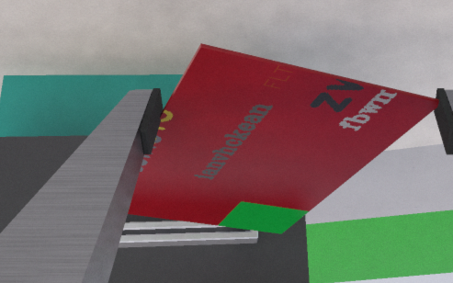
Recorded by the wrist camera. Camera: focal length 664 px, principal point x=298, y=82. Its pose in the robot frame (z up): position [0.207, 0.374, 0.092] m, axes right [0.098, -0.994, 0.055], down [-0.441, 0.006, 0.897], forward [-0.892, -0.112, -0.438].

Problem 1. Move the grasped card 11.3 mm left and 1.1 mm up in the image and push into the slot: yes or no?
No. Swing the grasped card's tail end 19 deg left and 6 deg down in the image, pivoting on its leading end. Turn it 3 deg counterclockwise, as seen from its tail end. Then make that move, and push it straight in.

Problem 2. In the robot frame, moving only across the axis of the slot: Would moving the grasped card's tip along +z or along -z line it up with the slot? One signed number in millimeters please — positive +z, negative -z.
-1.7

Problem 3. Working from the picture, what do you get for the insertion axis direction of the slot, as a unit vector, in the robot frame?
[-1.00, 0.00, 0.00]

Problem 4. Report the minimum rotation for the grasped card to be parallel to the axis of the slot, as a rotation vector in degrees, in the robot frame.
[0, -6, 20]

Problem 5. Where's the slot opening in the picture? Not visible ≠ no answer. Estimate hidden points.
x=164, y=230

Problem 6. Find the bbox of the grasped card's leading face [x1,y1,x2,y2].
[111, 209, 277, 233]

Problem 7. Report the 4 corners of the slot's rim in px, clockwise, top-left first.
x=78, y=230, x=248, y=225, x=248, y=230, x=78, y=236

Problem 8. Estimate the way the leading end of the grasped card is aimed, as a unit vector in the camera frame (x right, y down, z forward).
[-0.42, 0.50, 0.76]

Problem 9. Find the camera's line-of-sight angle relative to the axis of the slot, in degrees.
15

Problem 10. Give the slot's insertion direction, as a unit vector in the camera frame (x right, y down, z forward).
[-0.10, 0.44, 0.89]

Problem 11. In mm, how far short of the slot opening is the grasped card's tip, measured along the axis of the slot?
Hard to tell from nearly end-on: about 8 to 31 mm. A side view would help.

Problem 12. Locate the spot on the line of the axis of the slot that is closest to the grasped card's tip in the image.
x=159, y=217

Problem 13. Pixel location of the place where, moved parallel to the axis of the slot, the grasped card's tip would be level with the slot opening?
x=200, y=235
